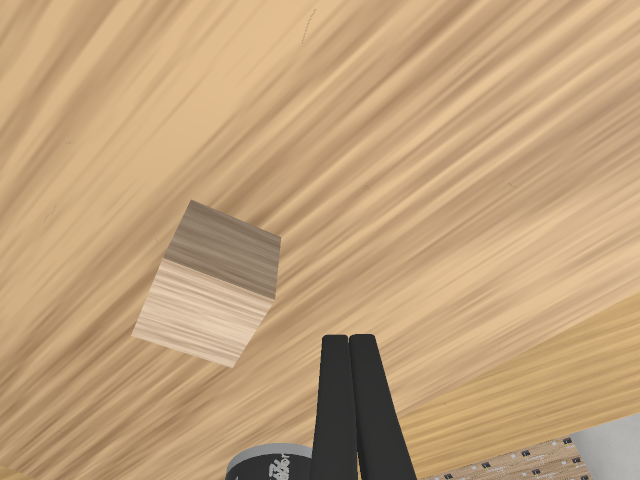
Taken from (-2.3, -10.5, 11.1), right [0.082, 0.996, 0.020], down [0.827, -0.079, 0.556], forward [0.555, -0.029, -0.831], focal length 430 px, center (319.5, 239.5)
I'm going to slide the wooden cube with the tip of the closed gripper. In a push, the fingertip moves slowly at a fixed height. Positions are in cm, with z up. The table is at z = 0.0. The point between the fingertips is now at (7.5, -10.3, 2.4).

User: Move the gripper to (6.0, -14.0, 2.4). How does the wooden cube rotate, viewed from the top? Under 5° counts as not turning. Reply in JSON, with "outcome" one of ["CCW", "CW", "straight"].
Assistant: {"outcome": "CW"}

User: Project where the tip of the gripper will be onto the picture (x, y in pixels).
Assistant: (211, 324)

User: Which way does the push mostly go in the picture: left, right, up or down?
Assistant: left

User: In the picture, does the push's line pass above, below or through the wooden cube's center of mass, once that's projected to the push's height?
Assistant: Below it

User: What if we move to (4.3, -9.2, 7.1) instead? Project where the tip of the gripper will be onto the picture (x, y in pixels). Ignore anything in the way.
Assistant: (430, 438)

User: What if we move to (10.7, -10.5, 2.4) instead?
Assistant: (345, 416)
